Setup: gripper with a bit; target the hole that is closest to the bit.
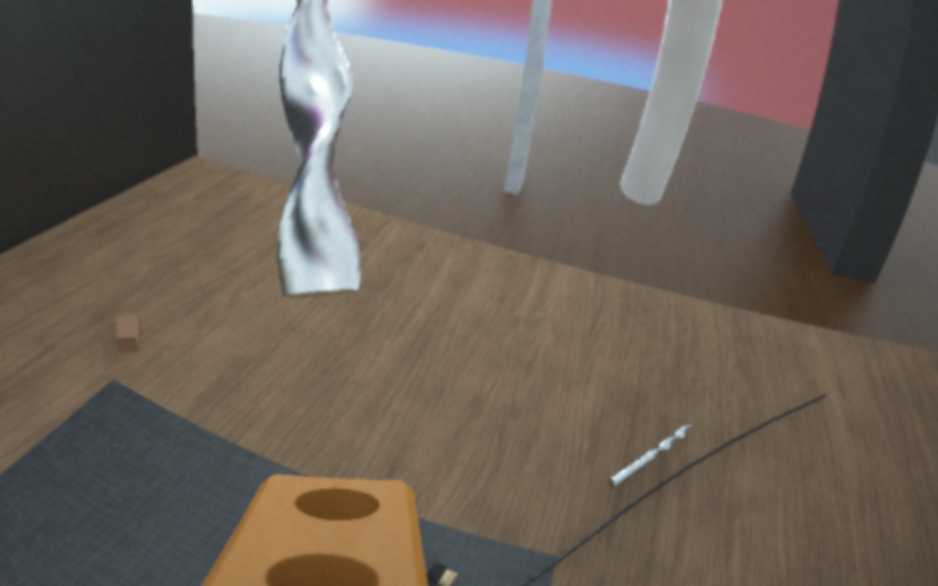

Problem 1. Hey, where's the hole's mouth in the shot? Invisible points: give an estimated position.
[337, 503]
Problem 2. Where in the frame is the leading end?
[319, 293]
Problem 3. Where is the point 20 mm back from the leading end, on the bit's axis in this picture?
[316, 115]
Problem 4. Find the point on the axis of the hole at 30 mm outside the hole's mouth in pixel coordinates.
[348, 224]
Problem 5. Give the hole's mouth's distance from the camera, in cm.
6.3 cm
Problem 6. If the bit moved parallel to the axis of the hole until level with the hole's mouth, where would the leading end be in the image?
[311, 503]
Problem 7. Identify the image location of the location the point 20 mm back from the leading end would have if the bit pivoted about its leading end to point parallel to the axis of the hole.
[324, 101]
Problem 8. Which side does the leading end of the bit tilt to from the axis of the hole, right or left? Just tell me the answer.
Right
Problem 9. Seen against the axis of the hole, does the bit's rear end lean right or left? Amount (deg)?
2.8° left
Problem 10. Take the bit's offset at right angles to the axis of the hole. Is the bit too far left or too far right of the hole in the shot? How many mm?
Left, 2.7 mm
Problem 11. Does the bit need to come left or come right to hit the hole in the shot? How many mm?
Right, 2.7 mm
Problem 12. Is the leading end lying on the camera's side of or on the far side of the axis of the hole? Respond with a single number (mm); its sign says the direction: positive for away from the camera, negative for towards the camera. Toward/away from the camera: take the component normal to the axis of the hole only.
-0.3
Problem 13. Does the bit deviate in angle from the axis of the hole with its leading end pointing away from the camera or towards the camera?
Towards
